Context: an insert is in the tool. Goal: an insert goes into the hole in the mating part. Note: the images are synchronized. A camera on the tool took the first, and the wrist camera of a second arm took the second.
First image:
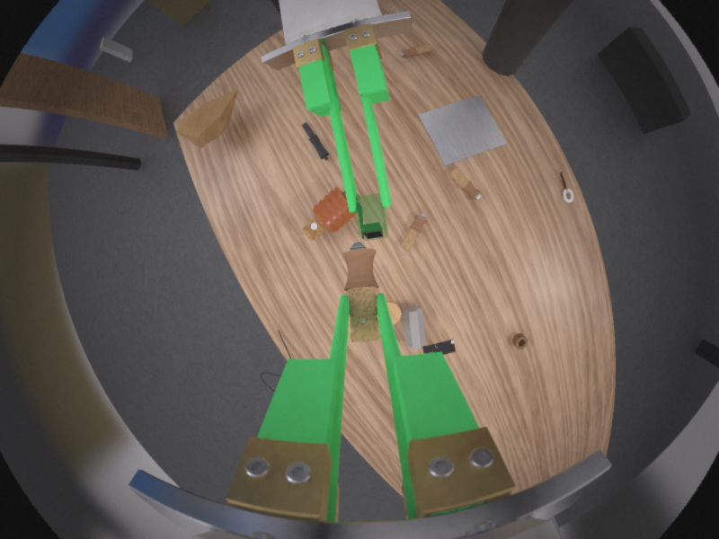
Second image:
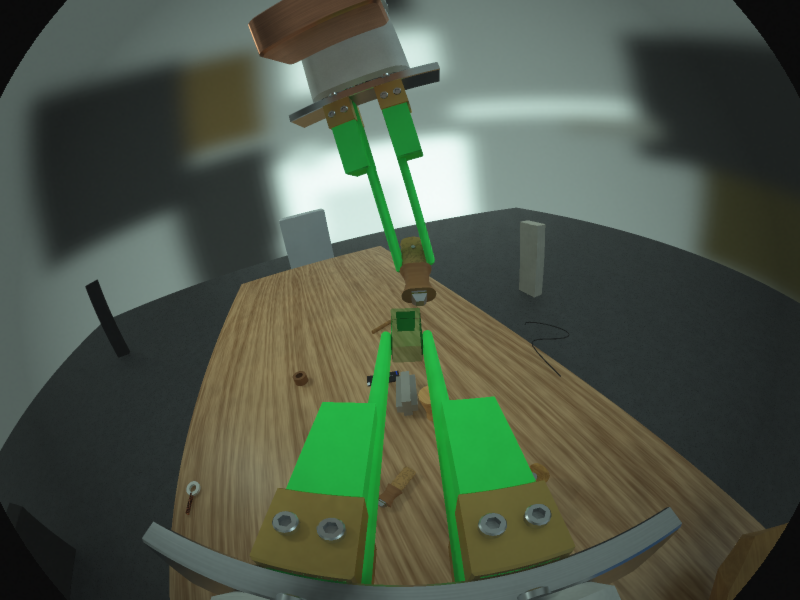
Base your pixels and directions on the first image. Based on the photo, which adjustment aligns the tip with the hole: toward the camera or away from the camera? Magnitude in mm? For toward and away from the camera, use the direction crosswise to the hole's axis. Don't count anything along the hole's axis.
2.4 mm away

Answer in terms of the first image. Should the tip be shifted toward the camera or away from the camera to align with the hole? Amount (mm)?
2.4 mm away

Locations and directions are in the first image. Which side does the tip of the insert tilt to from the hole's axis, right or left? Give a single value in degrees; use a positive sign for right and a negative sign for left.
-1

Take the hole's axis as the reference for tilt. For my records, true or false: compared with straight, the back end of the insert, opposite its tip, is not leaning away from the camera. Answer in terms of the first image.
True

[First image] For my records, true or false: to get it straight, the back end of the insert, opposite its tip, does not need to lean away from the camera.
False
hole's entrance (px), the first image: [373, 235]
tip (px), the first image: [358, 243]
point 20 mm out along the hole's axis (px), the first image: [375, 267]
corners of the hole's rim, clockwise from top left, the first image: [363, 233], [379, 231], [383, 236], [368, 238]
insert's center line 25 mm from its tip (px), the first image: [361, 285]
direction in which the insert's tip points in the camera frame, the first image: [-0.06, -0.96, 0.26]
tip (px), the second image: [420, 303]
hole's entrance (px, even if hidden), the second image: [405, 317]
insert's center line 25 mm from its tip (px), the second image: [415, 272]
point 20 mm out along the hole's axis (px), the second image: [404, 291]
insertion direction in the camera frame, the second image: [0.03, 0.74, -0.67]
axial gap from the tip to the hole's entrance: 5.6 mm
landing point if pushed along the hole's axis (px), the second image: [420, 311]
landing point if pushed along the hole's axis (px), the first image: [358, 234]

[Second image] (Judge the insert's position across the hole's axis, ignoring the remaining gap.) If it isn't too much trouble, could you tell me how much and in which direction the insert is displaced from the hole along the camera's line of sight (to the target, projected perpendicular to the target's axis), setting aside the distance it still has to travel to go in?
4.2 mm toward the camera

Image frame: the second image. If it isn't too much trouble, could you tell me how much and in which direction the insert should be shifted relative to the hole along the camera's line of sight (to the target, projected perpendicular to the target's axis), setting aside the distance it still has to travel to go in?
4.2 mm away from the camera
